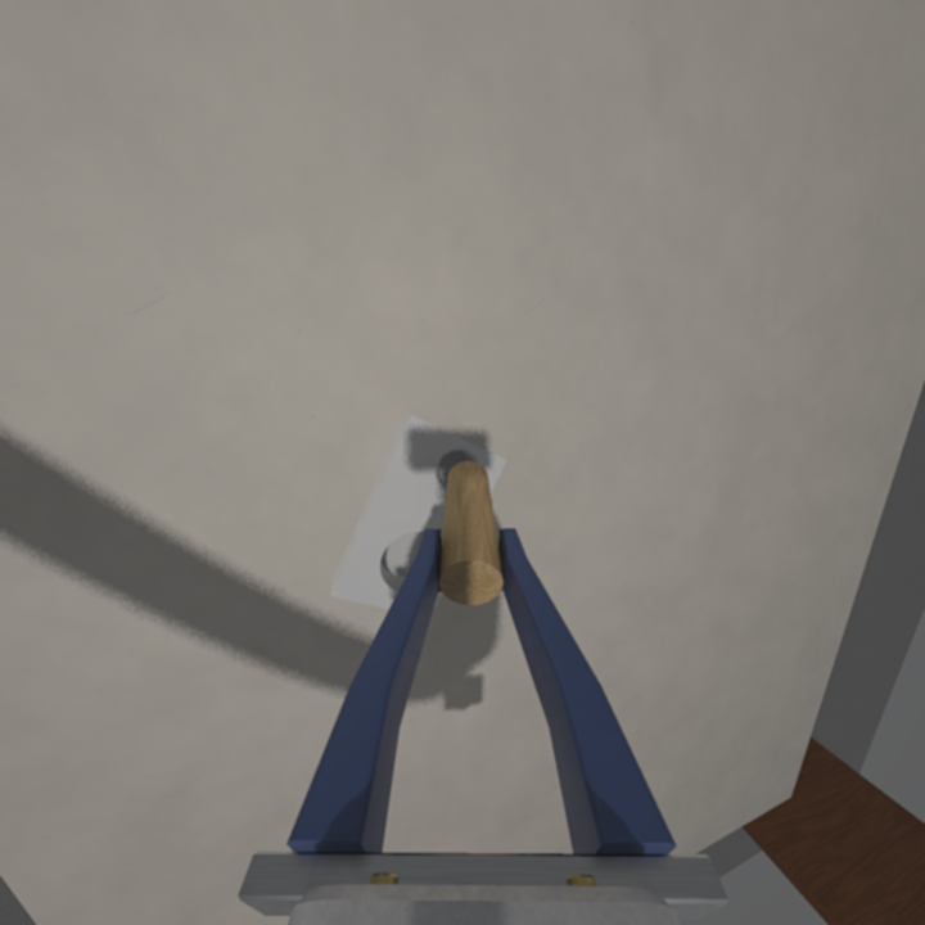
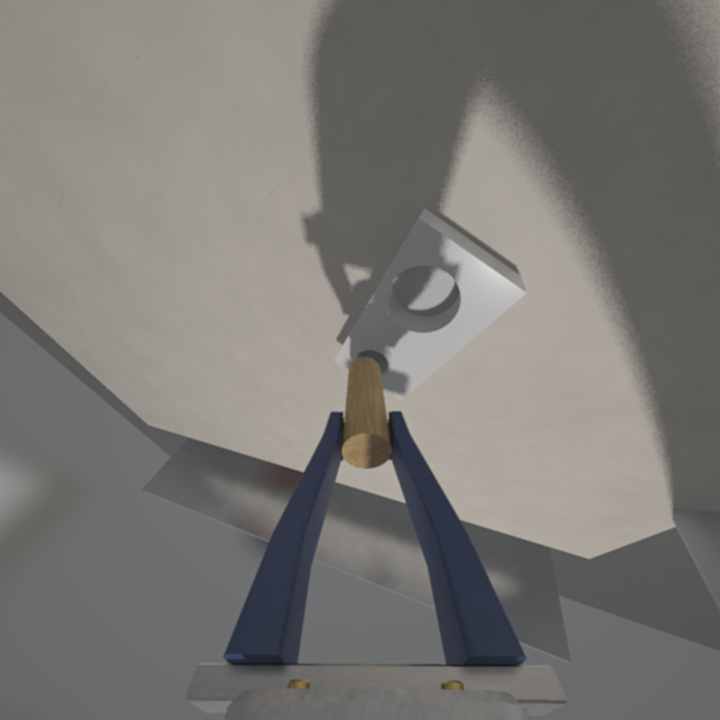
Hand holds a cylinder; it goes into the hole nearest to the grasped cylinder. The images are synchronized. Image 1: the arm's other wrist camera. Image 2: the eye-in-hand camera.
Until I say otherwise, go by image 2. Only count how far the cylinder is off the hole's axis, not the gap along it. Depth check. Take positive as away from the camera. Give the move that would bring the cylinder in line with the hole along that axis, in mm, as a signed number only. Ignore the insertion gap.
+1.6
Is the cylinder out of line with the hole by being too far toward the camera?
Yes
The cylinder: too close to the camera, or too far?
Too close
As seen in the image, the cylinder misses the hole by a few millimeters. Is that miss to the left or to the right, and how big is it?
To the left, 3.7 mm
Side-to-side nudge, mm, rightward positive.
3.7 mm
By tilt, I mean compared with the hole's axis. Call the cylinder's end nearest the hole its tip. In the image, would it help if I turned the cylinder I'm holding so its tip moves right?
Yes
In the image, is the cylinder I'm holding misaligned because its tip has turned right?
No
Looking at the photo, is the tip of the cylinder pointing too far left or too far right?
It's pointing too far left.
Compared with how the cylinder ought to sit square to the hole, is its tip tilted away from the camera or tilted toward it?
Away from the camera
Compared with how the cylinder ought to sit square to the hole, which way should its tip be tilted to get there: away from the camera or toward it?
Toward it
